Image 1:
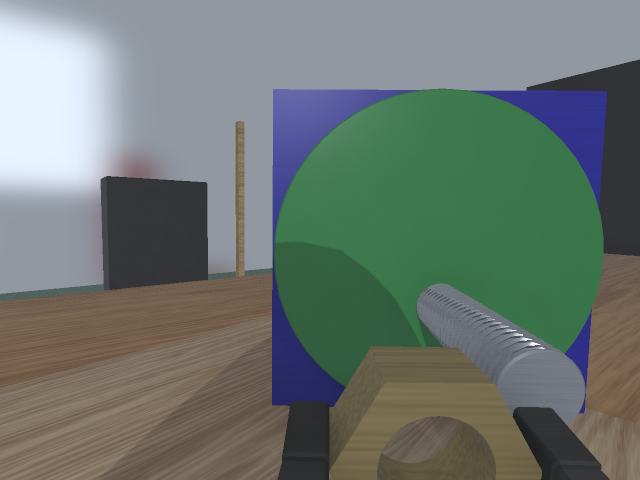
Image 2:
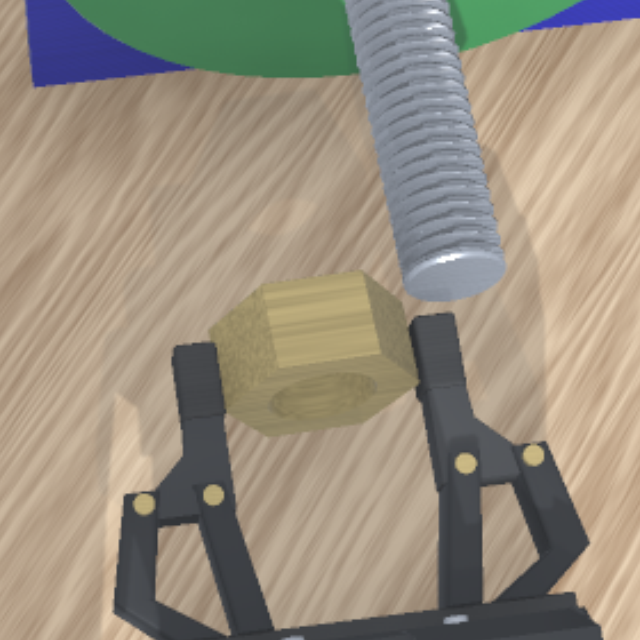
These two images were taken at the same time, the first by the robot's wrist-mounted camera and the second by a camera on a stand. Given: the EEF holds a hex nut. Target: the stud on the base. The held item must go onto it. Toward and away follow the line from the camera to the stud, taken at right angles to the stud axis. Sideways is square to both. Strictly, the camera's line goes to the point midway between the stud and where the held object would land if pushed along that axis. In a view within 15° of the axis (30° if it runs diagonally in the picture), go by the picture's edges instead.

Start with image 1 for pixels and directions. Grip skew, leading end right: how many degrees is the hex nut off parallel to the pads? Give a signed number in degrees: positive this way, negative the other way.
-1

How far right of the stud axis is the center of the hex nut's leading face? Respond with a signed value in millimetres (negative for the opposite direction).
-30.9
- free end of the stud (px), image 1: (542, 393)
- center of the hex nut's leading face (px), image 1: (411, 418)
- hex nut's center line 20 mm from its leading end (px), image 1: (435, 472)
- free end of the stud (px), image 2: (455, 279)
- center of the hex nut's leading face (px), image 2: (305, 314)
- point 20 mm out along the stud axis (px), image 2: (473, 360)
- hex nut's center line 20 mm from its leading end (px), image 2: (322, 395)
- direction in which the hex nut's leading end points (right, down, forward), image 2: [-0.16, -0.91, 0.39]
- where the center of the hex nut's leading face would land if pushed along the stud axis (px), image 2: (304, 312)
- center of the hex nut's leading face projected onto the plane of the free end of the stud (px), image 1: (411, 416)

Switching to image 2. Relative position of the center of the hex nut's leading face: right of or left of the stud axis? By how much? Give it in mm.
left, 34.3 mm

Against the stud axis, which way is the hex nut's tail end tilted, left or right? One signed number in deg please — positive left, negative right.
-1
